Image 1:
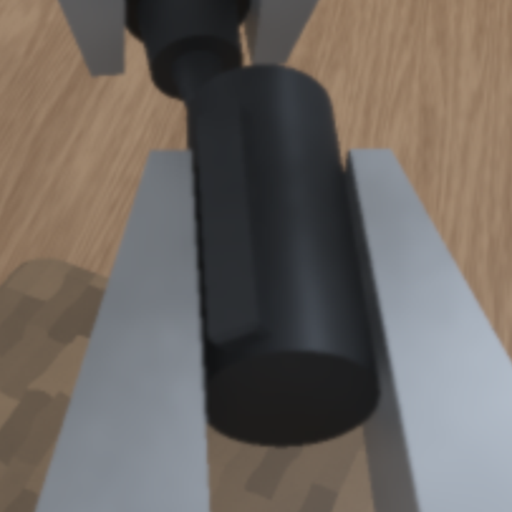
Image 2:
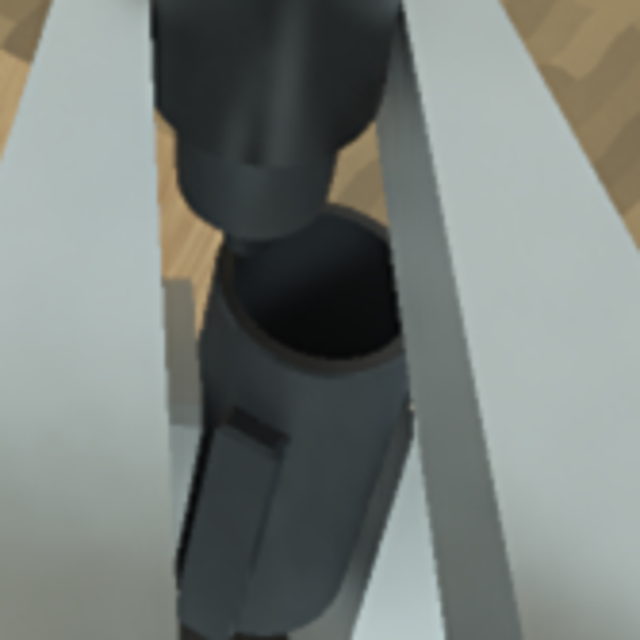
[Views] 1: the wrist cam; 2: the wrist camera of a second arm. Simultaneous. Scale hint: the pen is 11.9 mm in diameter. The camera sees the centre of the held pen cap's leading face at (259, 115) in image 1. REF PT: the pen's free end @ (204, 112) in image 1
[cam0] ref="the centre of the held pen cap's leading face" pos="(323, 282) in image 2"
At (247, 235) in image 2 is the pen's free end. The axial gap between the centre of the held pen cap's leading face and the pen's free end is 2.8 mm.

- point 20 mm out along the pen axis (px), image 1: (230, 262)
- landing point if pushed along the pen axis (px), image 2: (326, 258)
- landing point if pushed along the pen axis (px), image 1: (255, 96)
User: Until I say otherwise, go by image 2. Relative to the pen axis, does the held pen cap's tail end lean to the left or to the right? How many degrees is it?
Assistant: 4° left
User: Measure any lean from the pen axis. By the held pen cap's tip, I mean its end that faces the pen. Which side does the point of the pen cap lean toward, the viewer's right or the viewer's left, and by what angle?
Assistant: The viewer's right, 4°
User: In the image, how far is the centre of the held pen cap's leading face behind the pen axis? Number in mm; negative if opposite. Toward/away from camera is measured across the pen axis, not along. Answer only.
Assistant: -0.9
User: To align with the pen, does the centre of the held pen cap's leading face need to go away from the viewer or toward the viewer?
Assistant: away
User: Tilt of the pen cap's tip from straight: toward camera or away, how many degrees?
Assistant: Away, 3°
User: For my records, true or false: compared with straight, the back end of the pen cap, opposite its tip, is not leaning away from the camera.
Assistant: True
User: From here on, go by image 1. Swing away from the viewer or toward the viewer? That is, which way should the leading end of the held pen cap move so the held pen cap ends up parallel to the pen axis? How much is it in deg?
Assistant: 3° toward
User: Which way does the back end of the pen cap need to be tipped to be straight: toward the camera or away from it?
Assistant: The back end needs to be tipped away from the camera.
